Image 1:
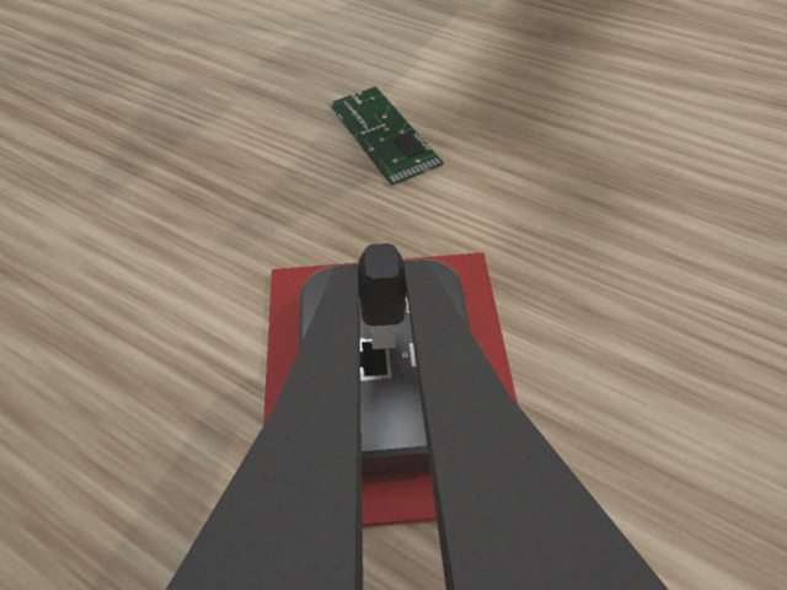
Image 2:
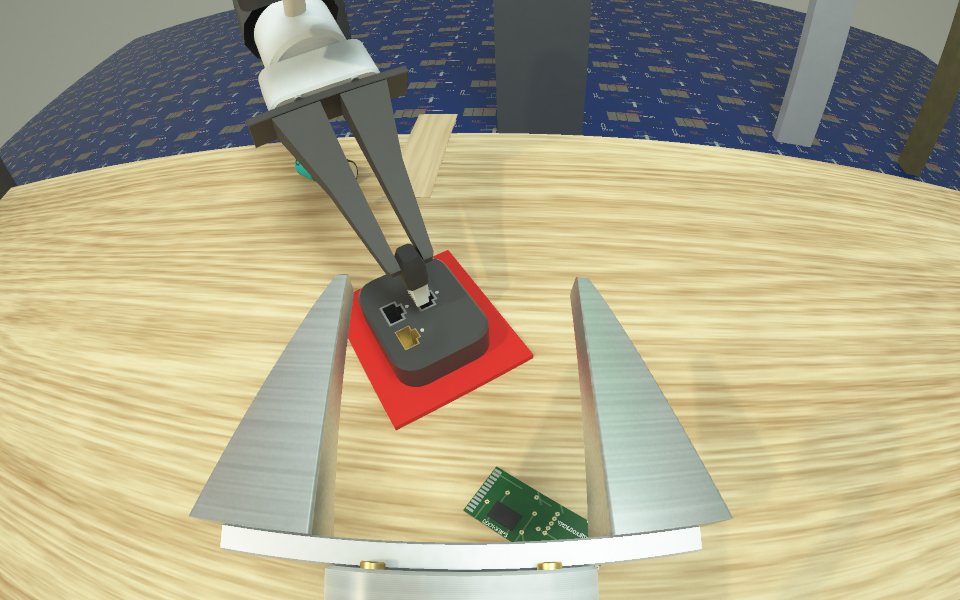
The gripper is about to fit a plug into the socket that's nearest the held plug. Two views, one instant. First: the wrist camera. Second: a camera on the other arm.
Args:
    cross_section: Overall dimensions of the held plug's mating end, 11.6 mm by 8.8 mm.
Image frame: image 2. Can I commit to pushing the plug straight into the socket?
No. Shift the plug 1.9 mm right and 4.9 mm away from the camera. Then slide it straight in.
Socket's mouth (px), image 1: (374, 358)
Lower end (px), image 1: (382, 331)
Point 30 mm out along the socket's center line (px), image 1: (368, 301)
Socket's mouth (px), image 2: (422, 299)
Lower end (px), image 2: (418, 297)
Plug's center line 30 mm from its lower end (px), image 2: (408, 256)
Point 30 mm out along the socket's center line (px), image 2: (414, 259)
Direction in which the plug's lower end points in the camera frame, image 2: [0.06, 0.63, 0.78]
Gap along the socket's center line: 7.7 mm
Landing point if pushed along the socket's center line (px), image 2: (420, 306)
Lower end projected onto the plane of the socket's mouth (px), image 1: (383, 345)
